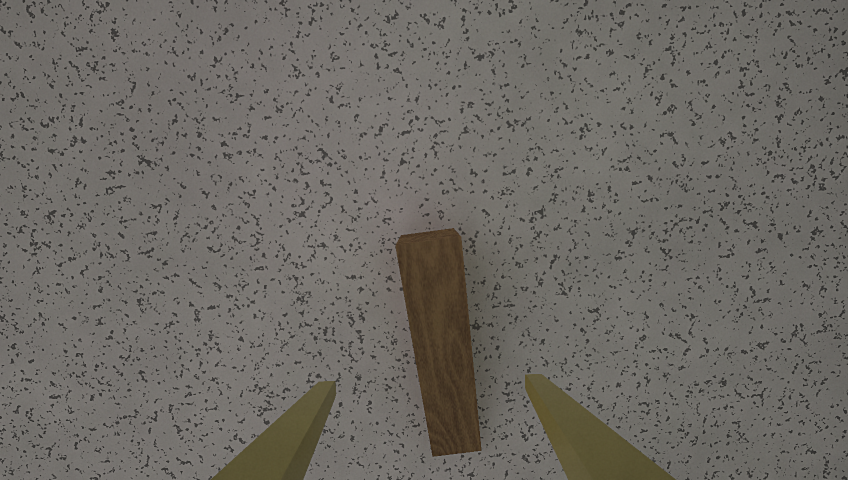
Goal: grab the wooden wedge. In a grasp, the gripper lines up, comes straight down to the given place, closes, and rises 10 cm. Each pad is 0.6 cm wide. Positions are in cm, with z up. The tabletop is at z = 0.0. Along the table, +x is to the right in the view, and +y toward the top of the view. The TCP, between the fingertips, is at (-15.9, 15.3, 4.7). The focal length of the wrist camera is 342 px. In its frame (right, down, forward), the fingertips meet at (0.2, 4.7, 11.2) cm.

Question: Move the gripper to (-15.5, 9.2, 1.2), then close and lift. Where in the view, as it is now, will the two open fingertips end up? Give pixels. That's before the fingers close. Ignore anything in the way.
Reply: (367, 468) and (504, 463)

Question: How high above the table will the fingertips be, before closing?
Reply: 1.2 cm

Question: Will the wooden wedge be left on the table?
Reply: Yes

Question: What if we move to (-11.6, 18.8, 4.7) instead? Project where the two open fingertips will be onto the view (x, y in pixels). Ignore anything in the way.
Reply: (467, 280) and (664, 273)

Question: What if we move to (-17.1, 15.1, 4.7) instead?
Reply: (300, 392) and (488, 386)
